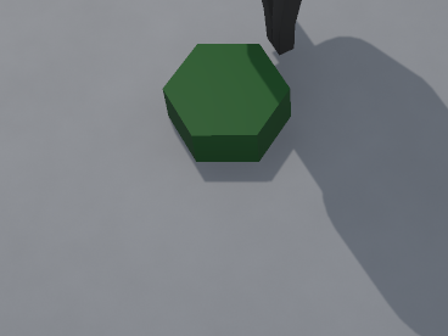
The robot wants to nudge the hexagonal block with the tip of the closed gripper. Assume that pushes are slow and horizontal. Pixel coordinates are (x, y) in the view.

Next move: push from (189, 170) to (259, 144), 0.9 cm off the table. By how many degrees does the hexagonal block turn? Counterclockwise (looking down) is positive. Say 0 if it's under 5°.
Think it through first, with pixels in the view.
In the view, it goes mostly right.
The center of mass is at (228, 102). Projected to the push's height, it's at (228, 107).
The push's line passes below the center of mass.
Pushing right, below the center of mass, turns it counterclockwise.
Answer: 39
